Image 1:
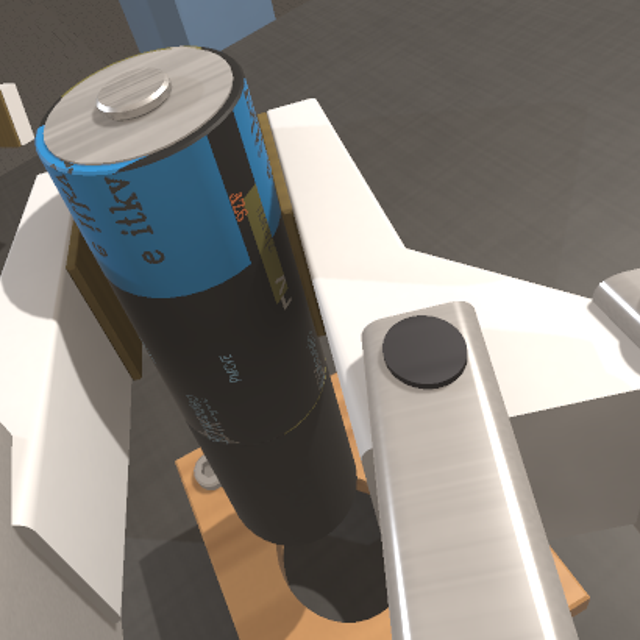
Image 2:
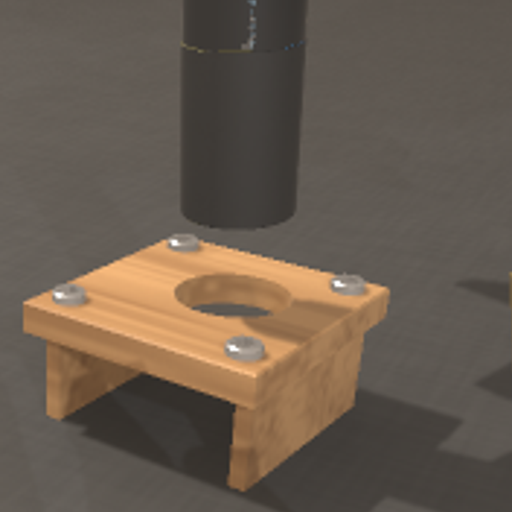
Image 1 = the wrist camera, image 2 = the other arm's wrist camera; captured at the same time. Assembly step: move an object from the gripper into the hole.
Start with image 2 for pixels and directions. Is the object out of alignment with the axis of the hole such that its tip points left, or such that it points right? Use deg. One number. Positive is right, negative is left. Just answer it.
3.0
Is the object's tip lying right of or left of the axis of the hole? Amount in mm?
Left, 0.3 mm
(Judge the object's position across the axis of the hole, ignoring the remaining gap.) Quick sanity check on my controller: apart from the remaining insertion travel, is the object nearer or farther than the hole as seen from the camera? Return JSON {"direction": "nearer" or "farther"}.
{"direction": "nearer"}
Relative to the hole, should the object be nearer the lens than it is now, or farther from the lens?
Farther
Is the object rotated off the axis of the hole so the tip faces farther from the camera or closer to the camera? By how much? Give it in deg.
Farther, 2.5°
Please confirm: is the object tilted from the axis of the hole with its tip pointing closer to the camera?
No
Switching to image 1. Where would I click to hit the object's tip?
(292, 477)
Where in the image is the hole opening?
(341, 543)
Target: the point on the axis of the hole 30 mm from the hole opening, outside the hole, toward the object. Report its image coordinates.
(307, 458)
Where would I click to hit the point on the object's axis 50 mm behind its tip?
(189, 228)
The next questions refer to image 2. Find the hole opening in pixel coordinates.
(232, 294)
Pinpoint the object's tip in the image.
(237, 211)
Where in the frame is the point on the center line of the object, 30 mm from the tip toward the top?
(244, 10)
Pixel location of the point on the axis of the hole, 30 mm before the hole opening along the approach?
(248, 114)
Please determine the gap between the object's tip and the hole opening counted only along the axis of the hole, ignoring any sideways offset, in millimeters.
16.2 mm
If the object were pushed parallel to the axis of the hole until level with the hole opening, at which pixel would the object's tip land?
(229, 306)
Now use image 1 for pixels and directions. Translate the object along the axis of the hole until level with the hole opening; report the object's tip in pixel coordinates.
(311, 520)
